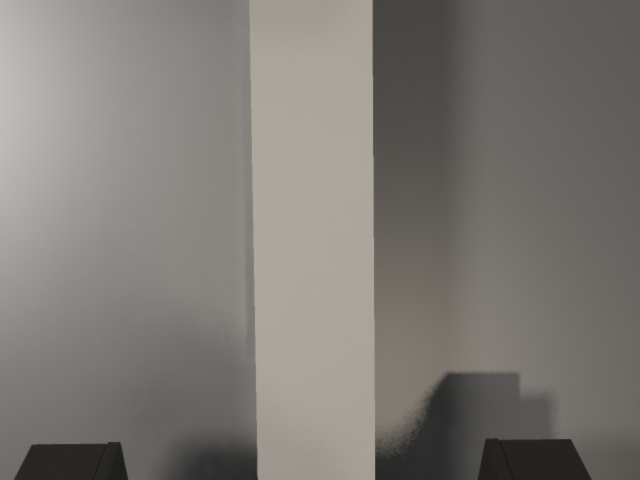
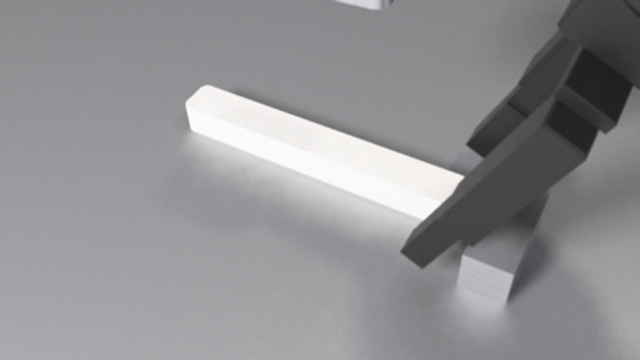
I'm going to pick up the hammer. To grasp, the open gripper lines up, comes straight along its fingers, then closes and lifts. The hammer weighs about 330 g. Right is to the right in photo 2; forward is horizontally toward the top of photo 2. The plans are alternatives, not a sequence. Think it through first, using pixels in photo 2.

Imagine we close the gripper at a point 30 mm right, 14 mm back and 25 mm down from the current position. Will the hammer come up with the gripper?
Open fingertips: [486, 293] and [529, 204]
Their height above the table: -9 mm
Way in: a finger hits the hammer at [519, 262].
Answer: No.

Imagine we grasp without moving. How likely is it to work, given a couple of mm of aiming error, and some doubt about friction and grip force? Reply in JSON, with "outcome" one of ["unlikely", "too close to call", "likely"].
Open fingertips: [424, 238] and [474, 152]
Their height above the table: 16 mm
Way in: clear.
The fingers overlap it by 4 mm from their tips.
Width at the pads: 20 mm
Once gripped, the pads press on it head-on.
Weight: about 330 g
Center of mass: [488, 215]
The pads can hold that.
Answer: {"outcome": "likely"}
